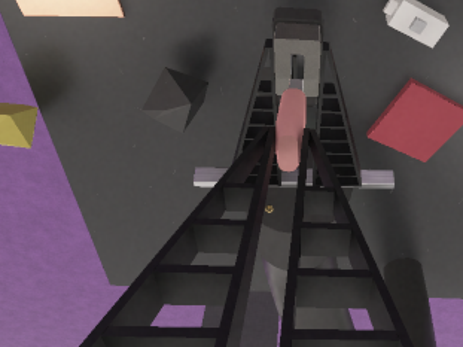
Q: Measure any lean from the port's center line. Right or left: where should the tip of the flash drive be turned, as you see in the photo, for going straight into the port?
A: left
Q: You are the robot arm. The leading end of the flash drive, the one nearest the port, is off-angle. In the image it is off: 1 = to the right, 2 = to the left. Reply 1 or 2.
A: 1
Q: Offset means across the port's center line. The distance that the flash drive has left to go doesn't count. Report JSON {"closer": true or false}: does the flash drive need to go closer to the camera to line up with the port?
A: {"closer": false}
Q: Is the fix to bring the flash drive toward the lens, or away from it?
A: Away from the lens, 3.4 mm.
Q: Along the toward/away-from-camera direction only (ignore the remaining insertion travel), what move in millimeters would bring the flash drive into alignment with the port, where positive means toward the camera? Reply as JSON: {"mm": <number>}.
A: {"mm": -3.4}
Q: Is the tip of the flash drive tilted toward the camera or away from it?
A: away
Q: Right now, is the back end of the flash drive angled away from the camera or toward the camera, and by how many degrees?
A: Toward the camera, 7 degrees
